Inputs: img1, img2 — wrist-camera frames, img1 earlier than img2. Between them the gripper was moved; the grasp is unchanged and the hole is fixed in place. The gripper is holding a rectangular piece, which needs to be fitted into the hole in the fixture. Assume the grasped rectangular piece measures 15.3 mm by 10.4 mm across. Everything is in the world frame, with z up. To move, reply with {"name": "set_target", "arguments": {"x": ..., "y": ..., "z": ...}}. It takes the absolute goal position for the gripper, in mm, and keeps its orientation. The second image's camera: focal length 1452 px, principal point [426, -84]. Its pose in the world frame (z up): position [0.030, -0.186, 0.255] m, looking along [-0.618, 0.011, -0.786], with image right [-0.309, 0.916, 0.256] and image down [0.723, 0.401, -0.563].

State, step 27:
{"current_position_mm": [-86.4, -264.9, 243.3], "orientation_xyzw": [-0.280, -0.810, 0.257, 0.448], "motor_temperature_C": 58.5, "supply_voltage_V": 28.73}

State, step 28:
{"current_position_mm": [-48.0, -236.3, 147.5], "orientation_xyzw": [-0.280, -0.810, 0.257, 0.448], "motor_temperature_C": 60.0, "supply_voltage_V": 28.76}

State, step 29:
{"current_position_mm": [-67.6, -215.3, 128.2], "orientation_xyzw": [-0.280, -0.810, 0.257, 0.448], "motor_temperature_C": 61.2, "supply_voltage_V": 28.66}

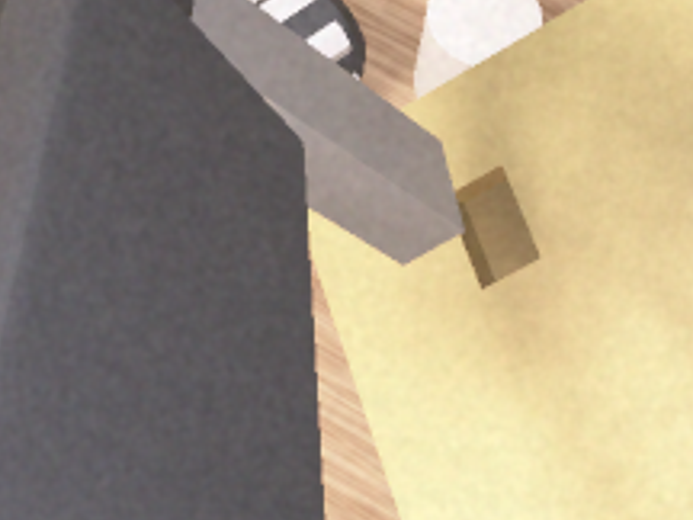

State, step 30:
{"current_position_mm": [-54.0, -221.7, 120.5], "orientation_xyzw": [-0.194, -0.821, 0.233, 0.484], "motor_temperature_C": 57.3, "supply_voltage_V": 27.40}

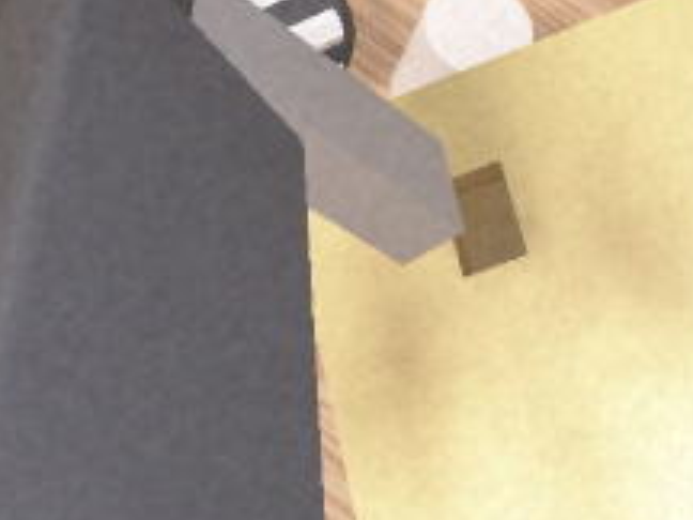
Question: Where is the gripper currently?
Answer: [-54.0, -221.7, 120.5]
